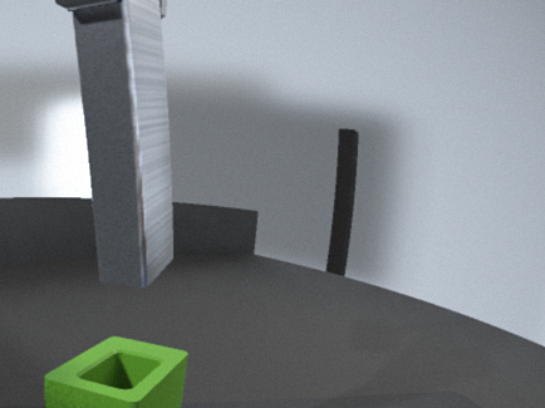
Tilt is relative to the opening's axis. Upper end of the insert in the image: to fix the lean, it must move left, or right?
right
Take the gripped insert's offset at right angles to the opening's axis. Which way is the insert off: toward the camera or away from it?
Away from the camera, 5.2 mm.
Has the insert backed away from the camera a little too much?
Yes
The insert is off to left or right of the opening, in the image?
Right
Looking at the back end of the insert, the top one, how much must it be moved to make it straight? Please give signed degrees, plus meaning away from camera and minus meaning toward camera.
+13°
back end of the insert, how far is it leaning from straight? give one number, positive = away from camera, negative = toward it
-13°
